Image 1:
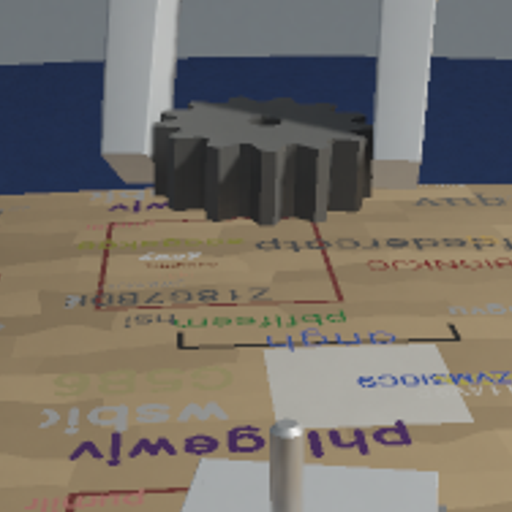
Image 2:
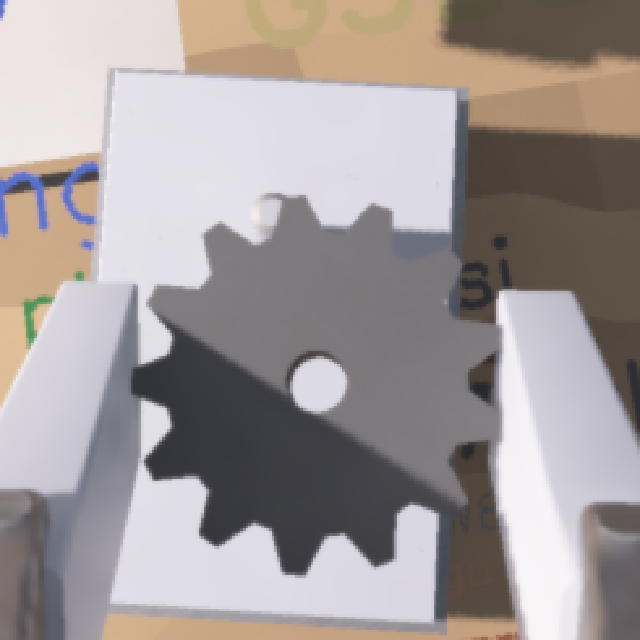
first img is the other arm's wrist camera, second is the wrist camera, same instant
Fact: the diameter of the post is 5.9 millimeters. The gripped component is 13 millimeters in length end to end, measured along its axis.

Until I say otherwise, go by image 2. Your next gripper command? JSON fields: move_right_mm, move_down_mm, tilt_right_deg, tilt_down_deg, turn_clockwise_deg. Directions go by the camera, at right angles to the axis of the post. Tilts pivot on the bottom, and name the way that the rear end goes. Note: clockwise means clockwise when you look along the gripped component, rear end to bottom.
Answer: {"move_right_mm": -6.0, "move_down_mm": -23.2, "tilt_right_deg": 2, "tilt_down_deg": 1, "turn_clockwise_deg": 0}
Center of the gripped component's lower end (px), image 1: [262, 190]
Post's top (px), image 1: [286, 423]
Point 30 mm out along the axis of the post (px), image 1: [287, 257]
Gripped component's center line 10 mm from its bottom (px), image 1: [264, 136]
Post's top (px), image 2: [272, 212]
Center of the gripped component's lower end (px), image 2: [319, 386]
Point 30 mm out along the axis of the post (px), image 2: [266, 181]
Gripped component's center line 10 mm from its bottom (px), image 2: [317, 382]
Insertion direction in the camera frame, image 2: [0.00, 0.19, 0.98]
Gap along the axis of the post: 34.4 mm
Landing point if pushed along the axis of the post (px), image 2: [318, 391]
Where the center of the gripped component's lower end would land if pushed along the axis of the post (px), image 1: [262, 366]
